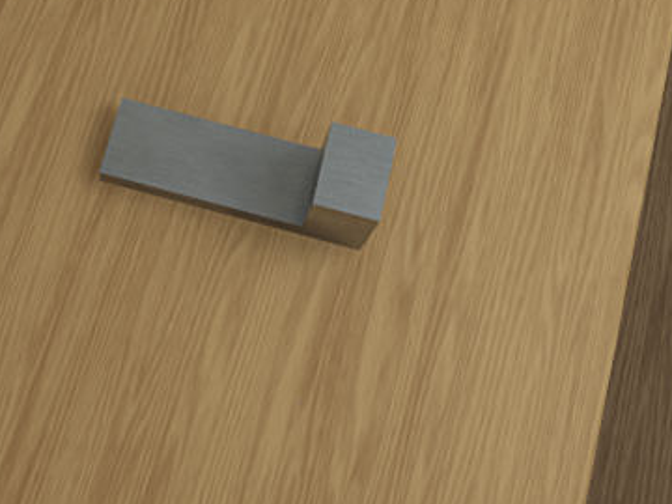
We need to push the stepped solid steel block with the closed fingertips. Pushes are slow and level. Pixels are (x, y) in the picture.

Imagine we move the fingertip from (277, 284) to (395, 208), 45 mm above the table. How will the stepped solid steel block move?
It slides, and turns counterclockwise by about 20° (seen from above).
